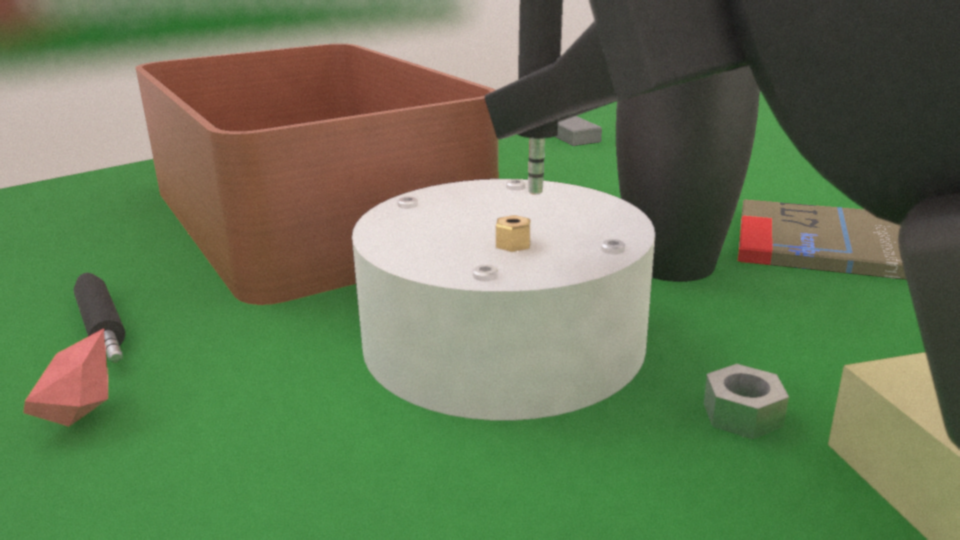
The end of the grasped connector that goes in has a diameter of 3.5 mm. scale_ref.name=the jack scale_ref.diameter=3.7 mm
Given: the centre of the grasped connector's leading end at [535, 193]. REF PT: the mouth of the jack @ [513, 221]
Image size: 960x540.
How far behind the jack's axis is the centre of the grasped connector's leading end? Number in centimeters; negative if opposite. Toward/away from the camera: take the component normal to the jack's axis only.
-0.58
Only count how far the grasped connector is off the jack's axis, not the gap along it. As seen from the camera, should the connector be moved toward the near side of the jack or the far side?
far
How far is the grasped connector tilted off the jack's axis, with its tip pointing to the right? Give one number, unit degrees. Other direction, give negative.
-1
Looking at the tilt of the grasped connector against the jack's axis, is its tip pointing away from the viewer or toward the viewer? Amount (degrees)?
toward, 1°
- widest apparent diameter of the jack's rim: 15 px
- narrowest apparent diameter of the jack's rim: 5 px
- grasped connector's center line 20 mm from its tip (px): [538, 107]
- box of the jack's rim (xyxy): [505, 218, 520, 223]
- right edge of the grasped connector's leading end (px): [540, 193]
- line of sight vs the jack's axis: 69°
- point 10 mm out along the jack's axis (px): [513, 181]
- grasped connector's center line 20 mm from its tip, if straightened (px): [536, 107]
